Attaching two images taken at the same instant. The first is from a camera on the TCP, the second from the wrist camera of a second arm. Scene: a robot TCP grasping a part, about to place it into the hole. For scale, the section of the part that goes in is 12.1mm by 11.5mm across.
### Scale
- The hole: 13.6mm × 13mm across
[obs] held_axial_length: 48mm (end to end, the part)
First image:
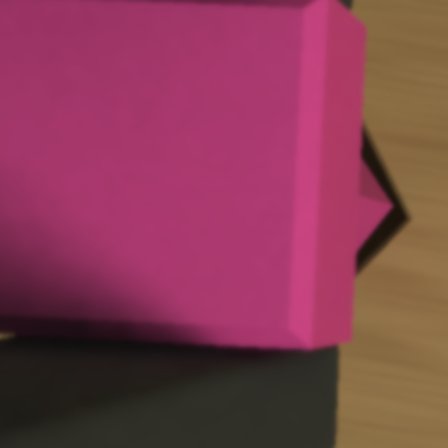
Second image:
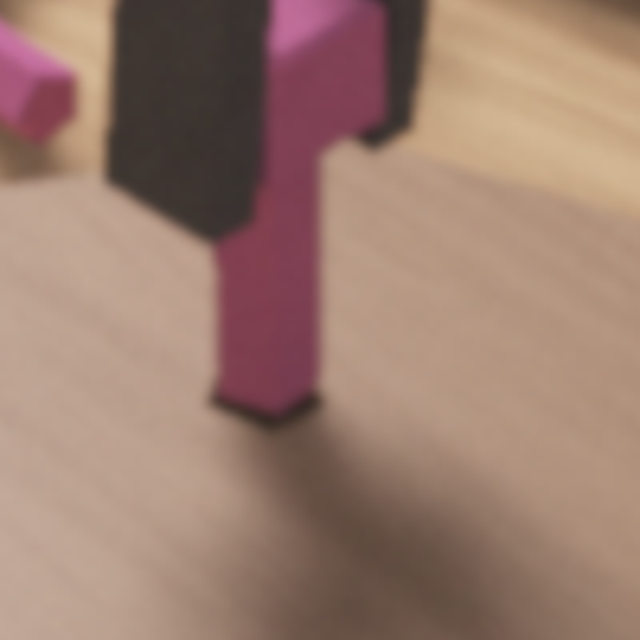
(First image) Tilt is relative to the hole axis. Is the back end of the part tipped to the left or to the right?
right
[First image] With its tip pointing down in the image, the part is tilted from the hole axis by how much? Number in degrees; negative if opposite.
+2
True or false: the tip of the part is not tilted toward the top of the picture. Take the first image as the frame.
True
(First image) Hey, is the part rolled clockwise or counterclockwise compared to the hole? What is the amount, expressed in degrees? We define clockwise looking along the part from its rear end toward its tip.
7° counterclockwise
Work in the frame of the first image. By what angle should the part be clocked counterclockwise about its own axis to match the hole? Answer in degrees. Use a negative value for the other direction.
-7
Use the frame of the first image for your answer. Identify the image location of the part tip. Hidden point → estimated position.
(308, 202)
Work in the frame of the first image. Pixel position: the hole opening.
(313, 202)
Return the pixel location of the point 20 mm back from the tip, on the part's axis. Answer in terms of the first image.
(252, 188)
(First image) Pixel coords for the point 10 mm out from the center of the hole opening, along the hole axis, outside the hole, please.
(281, 200)
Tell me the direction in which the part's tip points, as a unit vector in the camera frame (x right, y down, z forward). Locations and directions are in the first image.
[0.02, 0.01, 1.00]
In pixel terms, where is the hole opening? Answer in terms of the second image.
(265, 390)
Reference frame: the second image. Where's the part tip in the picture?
(266, 380)
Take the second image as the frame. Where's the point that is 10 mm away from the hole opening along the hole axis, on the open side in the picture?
(269, 318)
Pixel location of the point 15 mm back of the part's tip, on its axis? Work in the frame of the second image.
(264, 269)
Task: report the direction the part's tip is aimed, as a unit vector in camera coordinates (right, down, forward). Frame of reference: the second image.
[0.04, 0.85, 0.53]
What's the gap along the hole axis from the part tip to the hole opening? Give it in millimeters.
1.5 mm
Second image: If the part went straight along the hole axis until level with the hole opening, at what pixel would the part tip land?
(266, 390)
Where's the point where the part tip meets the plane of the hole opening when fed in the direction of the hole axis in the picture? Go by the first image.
(312, 202)
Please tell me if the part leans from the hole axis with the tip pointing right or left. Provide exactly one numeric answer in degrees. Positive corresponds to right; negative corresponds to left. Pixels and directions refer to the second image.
+3
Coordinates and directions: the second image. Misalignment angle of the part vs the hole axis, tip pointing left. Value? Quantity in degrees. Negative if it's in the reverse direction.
-3
